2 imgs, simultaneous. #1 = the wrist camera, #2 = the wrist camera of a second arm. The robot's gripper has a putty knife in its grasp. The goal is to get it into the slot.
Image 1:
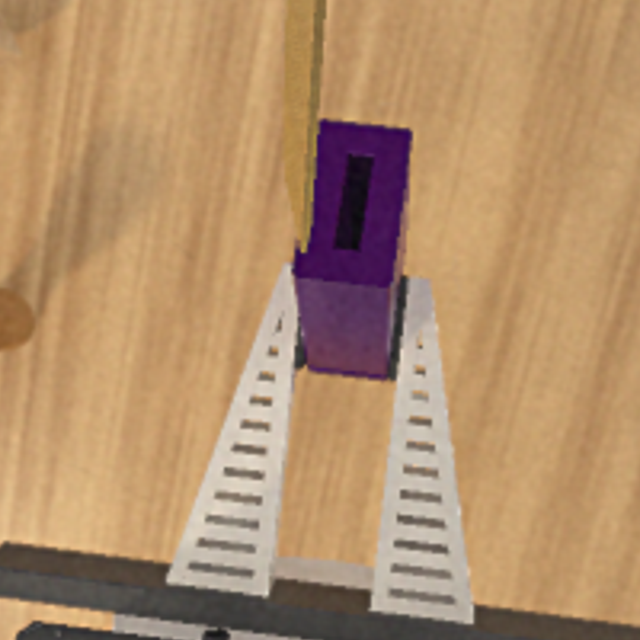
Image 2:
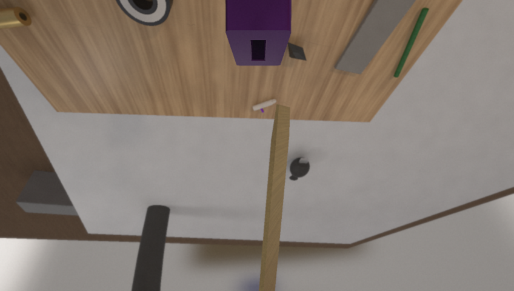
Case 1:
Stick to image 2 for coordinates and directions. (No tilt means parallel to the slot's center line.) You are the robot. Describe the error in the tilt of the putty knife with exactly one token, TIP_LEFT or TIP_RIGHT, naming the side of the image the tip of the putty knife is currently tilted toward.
TIP_RIGHT
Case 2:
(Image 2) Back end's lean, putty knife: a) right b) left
b
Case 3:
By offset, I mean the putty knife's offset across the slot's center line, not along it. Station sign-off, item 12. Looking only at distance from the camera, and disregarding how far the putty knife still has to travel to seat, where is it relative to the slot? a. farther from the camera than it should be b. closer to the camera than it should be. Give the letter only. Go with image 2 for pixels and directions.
b
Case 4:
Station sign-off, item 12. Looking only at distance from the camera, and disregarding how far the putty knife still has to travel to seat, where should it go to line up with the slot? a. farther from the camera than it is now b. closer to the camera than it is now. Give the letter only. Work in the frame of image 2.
a
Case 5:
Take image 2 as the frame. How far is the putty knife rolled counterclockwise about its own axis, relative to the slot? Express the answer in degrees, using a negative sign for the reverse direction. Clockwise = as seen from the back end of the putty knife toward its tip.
+20
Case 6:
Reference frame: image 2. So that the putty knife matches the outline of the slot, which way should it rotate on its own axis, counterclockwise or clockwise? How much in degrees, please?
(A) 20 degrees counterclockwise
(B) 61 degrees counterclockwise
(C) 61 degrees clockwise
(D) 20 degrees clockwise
D
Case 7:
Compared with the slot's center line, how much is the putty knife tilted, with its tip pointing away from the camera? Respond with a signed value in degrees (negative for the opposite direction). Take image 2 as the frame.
-4
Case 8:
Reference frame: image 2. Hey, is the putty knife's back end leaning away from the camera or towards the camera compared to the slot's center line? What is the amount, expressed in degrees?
Away, 4 degrees
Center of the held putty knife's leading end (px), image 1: [295, 215]
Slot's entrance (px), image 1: [353, 200]
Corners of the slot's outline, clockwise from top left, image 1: [348, 153], [373, 155], [359, 250], [333, 247]
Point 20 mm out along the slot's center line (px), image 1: [351, 136]
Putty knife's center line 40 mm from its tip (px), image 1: [303, 37]
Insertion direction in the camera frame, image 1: [0.00, 0.41, 0.91]
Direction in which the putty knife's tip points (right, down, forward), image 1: [-0.08, 0.47, 0.88]
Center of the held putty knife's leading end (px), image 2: [283, 106]
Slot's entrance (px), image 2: [258, 51]
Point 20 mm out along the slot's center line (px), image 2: [258, 118]
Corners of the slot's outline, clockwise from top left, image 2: [250, 40], [266, 40], [264, 60], [252, 60]
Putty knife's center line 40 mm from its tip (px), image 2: [271, 252]
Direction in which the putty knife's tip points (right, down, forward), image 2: [0.07, -0.99, -0.14]
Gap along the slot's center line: 17 mm
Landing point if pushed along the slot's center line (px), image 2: [284, 34]
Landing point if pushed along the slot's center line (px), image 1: [301, 266]
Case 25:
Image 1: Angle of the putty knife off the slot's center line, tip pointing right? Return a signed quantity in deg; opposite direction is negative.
-5
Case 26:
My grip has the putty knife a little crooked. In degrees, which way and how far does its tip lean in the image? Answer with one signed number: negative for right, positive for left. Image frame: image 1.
5°
